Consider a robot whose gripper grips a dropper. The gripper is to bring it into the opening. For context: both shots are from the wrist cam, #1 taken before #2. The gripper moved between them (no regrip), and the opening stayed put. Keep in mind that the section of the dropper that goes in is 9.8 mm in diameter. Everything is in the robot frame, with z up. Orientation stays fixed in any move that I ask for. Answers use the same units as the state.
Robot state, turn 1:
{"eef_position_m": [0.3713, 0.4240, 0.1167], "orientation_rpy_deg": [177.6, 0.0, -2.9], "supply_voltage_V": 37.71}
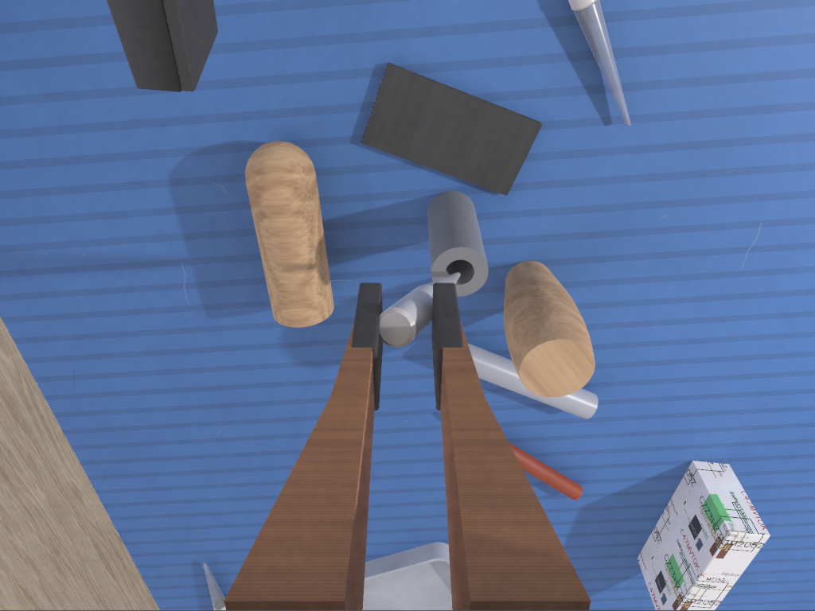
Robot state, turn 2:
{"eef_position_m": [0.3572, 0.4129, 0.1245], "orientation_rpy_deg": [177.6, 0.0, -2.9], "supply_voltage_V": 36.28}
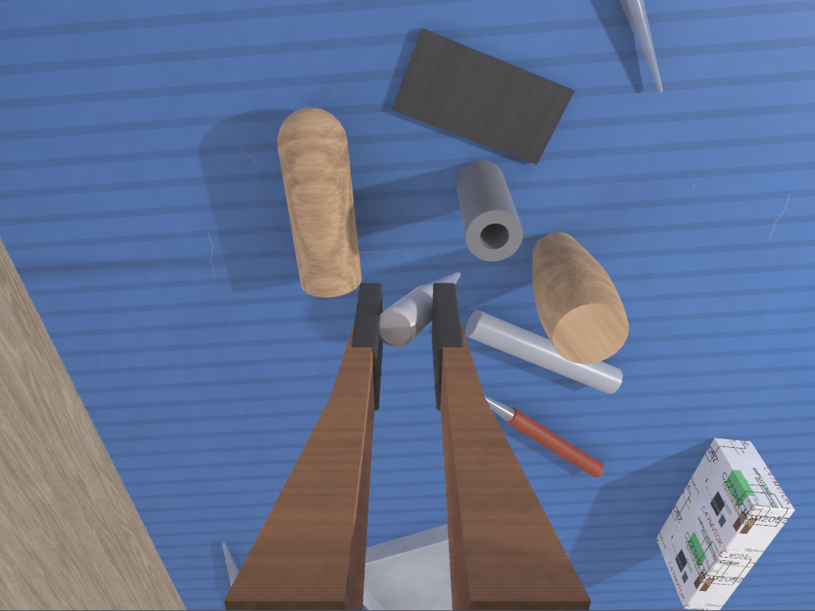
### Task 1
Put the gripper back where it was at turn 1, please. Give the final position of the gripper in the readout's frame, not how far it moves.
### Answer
[0.3713, 0.4240, 0.1167]
